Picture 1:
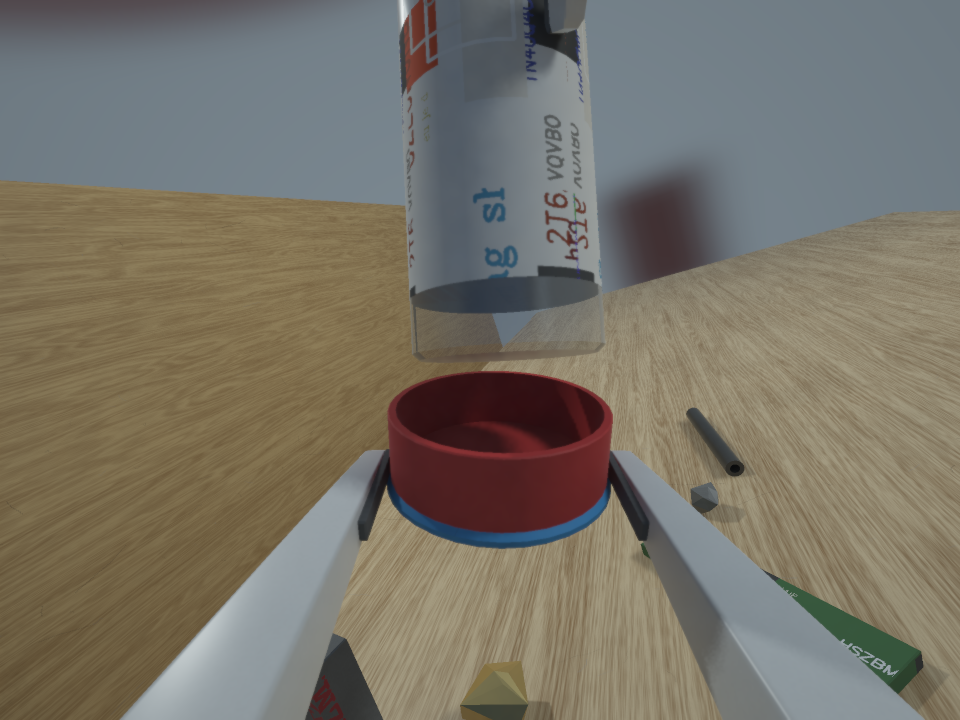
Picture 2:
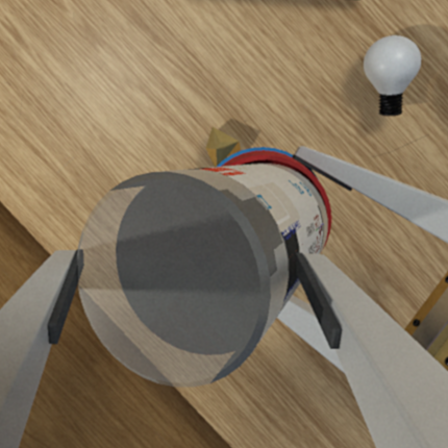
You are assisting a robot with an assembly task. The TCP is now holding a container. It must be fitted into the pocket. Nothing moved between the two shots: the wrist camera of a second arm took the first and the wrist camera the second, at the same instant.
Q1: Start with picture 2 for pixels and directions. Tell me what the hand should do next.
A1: Swing the container's rear end 15° to the right and 12° further from the camera, pivoting on its leading end. Move the container 3 mm further from the camera. Then slide it straight in.
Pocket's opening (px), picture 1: (499,404)
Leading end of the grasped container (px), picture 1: (508,357)
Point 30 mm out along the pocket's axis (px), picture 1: (501,310)
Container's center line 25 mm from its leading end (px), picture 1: (503,277)
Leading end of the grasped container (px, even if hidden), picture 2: (267,221)
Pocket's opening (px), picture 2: (264,219)
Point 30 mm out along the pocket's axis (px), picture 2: (269,235)
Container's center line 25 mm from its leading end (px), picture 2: (254,228)
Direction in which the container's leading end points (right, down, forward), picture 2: [0.43, -0.01, 0.90]
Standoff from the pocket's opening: 15 mm
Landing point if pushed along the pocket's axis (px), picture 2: (265,213)
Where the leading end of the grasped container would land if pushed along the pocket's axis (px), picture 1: (506,402)
